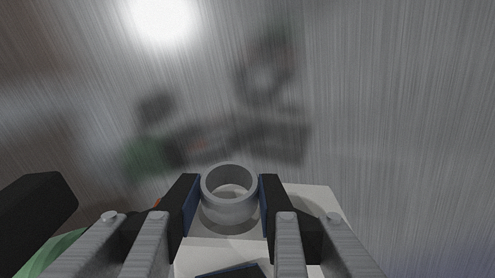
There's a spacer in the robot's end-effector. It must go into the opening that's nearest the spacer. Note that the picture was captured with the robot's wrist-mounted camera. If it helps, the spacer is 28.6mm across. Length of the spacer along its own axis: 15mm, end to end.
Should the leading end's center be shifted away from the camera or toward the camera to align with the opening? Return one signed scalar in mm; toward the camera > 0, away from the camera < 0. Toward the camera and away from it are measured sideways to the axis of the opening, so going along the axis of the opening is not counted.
2.6
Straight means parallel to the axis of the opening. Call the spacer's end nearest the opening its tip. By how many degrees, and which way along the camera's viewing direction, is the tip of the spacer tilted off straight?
10.3° away from the camera
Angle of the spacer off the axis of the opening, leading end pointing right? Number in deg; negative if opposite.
4.4
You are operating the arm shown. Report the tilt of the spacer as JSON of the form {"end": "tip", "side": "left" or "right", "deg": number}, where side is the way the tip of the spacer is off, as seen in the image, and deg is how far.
{"end": "tip", "side": "right", "deg": 4.4}
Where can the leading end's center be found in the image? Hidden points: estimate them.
[230, 200]
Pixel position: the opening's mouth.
[229, 210]
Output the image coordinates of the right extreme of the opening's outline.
[260, 212]
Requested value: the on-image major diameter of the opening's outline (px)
63 px
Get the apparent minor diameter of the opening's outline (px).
45 px
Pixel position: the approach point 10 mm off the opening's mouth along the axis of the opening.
[230, 194]
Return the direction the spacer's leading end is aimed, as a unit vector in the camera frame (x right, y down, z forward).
[-0.01, 0.81, 0.59]
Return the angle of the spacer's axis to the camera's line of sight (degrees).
39.1°
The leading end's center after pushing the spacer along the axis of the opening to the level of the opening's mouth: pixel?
[229, 206]
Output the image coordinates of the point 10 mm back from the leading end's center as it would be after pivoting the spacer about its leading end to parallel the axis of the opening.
[231, 184]
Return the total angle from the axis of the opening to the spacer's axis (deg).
11.2°
